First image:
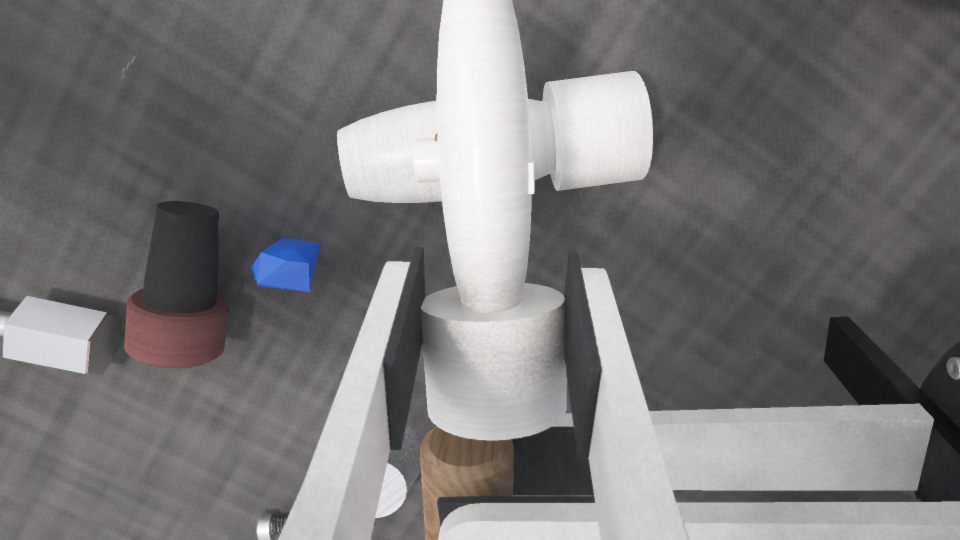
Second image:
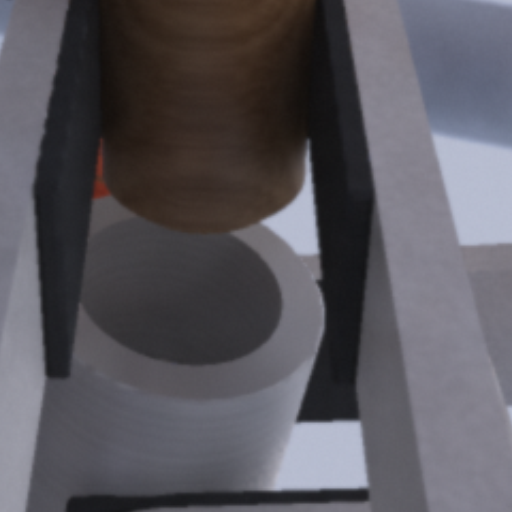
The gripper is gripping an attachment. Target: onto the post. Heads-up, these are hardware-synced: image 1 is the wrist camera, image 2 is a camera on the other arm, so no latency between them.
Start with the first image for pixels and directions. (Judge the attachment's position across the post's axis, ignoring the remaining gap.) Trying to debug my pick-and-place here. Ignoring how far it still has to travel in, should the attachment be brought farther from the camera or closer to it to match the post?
Closer
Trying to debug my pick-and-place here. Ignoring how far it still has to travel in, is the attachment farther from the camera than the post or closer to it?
Farther
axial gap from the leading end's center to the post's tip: 7.7 mm
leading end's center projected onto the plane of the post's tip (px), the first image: (497, 435)
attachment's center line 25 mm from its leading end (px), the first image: (491, 297)
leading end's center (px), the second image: (178, 285)
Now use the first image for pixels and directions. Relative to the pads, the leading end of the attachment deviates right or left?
right
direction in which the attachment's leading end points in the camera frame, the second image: [0.18, -0.87, -0.46]
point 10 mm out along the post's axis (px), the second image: (202, 262)
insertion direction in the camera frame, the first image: [0.01, 0.92, 0.39]
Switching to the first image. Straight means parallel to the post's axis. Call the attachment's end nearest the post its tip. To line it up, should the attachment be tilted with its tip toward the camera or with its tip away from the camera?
Tilt it 10° with its tip away from the camera.
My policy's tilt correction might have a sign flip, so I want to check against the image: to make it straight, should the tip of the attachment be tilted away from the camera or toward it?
The tip should be tilted away from the camera.
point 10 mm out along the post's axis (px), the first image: (465, 402)
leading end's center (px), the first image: (497, 406)
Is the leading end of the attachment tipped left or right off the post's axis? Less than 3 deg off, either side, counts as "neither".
neither
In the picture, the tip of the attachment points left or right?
right
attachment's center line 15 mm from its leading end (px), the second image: (153, 390)
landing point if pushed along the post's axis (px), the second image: (179, 222)
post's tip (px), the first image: (466, 440)
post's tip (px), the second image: (203, 184)
